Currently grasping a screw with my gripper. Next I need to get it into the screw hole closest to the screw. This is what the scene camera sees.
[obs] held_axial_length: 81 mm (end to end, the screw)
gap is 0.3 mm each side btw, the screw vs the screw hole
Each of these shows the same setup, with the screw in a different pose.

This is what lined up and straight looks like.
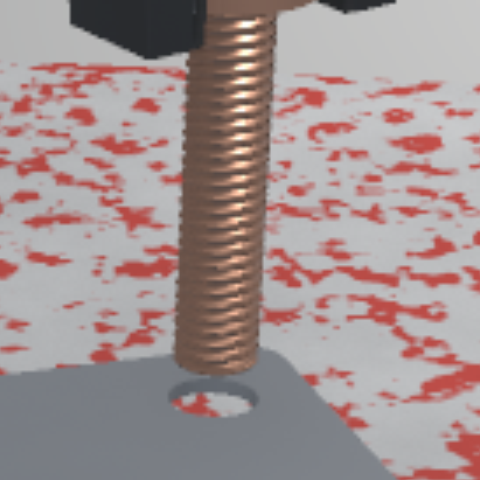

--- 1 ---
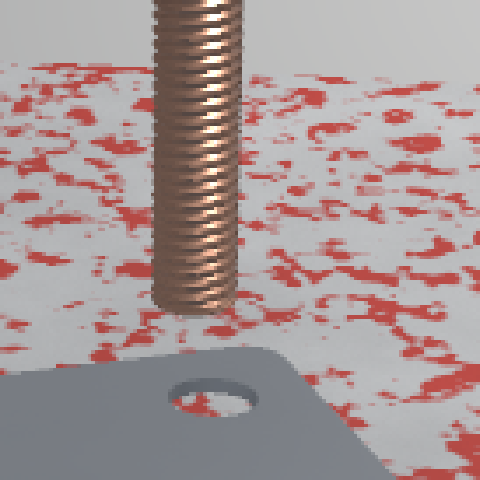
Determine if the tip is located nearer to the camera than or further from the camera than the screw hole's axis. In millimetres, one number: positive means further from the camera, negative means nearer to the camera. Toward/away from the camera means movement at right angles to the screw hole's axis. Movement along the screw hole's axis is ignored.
-3
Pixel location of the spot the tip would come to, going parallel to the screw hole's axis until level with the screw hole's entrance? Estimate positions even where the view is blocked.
(188, 403)

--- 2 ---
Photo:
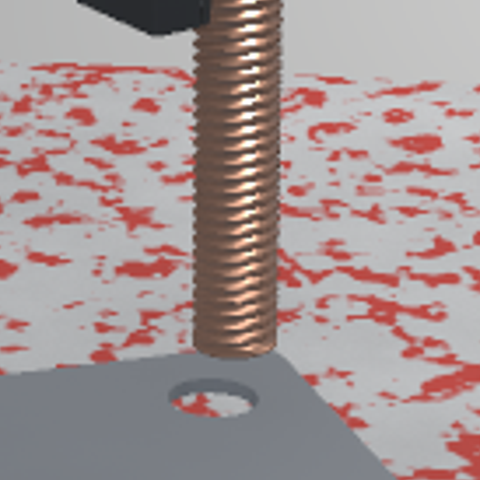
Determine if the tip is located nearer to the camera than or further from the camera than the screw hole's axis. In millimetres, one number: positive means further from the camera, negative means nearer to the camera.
1
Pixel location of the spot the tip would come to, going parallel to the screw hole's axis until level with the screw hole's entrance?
(231, 395)

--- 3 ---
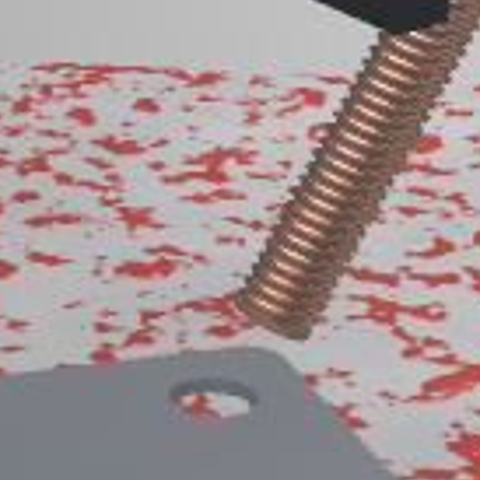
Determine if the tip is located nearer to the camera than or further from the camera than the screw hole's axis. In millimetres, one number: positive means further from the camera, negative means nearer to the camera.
-2
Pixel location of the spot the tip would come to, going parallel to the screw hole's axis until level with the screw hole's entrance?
(264, 405)

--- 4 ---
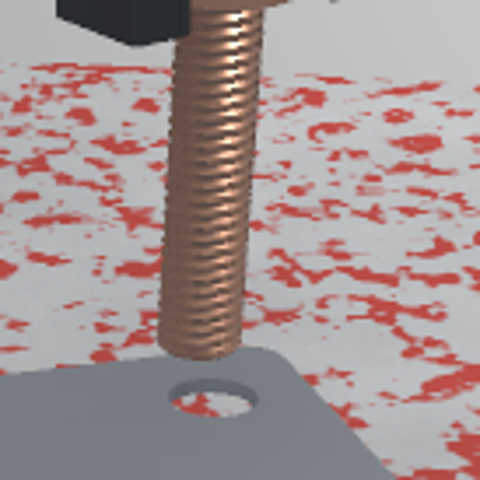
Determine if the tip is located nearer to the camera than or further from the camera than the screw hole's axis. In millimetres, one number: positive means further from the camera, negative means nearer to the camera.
3
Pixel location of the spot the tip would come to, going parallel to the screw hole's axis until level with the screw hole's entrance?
(196, 390)

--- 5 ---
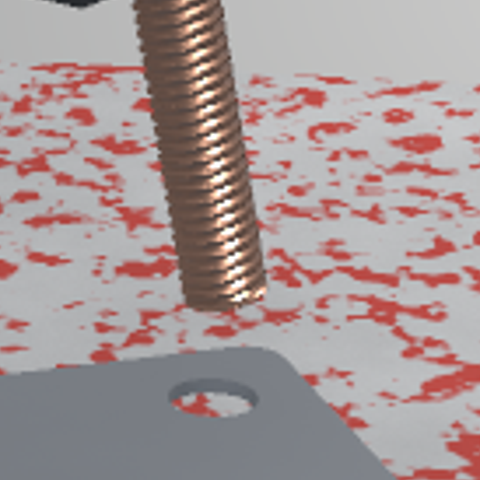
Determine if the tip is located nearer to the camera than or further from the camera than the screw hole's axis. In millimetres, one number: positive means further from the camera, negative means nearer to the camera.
1
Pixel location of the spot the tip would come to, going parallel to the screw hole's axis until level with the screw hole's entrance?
(220, 395)

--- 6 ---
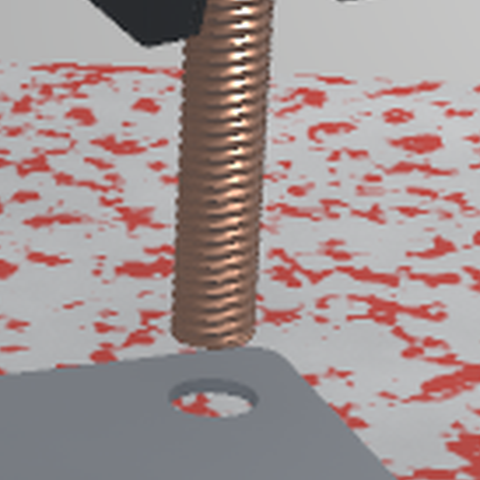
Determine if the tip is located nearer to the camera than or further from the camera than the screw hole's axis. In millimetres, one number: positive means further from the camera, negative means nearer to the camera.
4
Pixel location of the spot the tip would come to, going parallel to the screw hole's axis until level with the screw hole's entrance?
(209, 387)

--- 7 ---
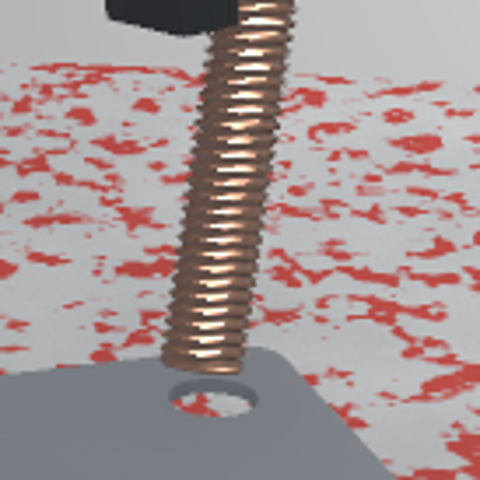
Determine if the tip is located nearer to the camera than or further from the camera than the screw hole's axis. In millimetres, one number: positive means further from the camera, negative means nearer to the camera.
-4
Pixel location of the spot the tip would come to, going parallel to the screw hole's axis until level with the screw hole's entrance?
(198, 405)
